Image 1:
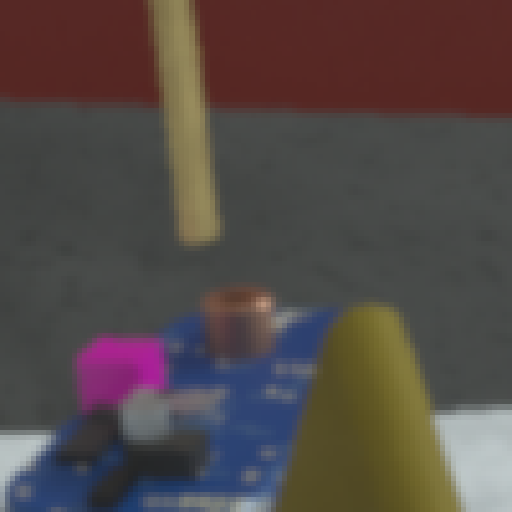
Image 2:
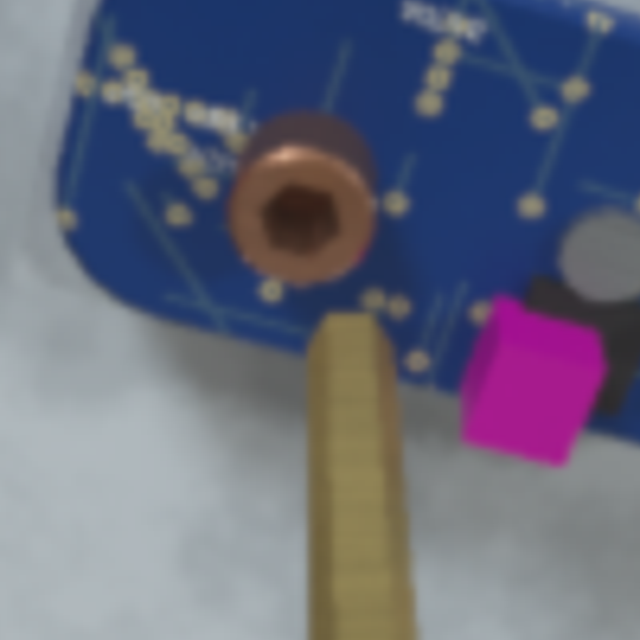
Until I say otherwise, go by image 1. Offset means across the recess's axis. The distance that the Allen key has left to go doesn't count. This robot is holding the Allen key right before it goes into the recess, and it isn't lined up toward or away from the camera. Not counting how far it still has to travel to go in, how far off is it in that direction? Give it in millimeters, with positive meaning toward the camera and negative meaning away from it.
+3 mm
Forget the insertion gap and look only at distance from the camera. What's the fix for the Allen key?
Move it away from the camera.
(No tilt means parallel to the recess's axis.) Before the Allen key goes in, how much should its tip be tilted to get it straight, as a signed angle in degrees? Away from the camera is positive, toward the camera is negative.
-3°
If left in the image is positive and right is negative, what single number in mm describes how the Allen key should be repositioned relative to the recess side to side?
-4 mm
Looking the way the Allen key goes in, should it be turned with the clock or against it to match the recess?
With it
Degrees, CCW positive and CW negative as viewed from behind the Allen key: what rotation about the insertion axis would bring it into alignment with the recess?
-16°
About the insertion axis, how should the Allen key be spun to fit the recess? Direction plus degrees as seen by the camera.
CW 16°
